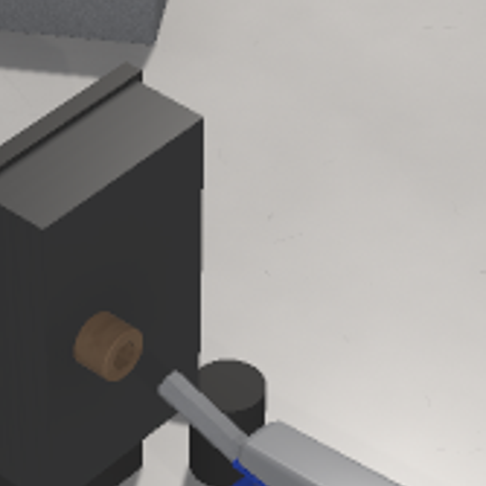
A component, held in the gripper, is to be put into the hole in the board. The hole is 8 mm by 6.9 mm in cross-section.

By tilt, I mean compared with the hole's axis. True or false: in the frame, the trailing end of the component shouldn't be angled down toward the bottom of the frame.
True
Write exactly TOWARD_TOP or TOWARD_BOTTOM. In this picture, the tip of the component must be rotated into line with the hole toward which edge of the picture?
TOWARD_BOTTOM
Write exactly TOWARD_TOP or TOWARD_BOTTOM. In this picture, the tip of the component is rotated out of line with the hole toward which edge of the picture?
TOWARD_TOP
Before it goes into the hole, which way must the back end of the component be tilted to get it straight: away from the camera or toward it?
The back end must be tilted 17° toward the camera.
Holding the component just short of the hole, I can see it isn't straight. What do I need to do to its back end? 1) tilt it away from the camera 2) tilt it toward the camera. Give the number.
2
